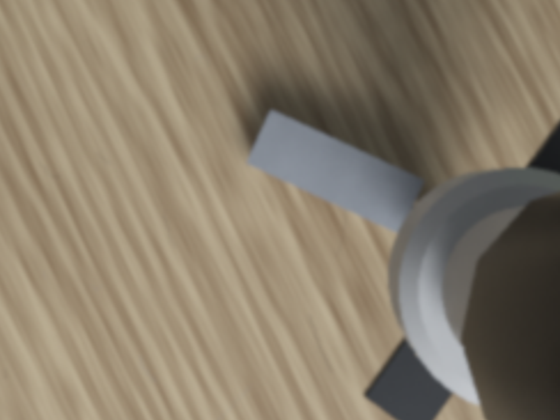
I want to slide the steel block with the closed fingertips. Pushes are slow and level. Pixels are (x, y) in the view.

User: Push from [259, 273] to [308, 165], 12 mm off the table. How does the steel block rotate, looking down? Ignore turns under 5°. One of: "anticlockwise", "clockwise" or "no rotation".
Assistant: clockwise
